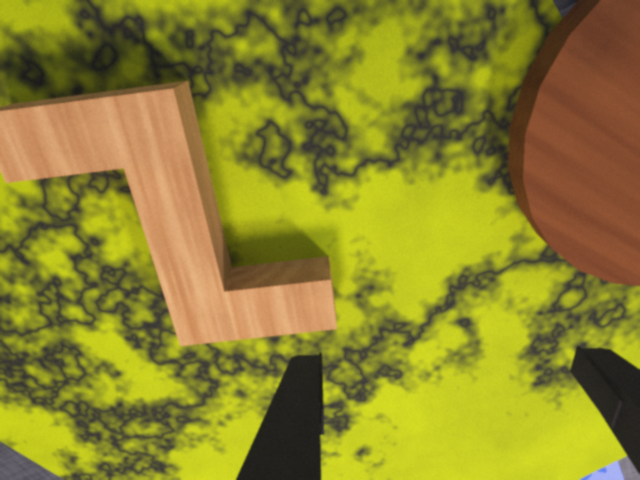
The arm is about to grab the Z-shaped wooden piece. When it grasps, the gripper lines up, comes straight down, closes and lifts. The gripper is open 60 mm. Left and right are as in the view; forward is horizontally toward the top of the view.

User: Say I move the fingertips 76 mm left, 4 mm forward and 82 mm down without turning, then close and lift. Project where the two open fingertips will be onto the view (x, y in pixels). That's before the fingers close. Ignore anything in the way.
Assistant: [123, 217] and [276, 214]

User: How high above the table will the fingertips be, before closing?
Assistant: 5 mm

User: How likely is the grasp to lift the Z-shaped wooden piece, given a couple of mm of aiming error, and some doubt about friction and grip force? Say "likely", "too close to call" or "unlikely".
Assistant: likely

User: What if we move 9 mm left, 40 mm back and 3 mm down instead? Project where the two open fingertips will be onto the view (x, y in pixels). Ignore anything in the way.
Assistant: [290, 469] and [501, 463]

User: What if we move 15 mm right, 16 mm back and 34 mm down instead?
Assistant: [368, 330] and [554, 326]
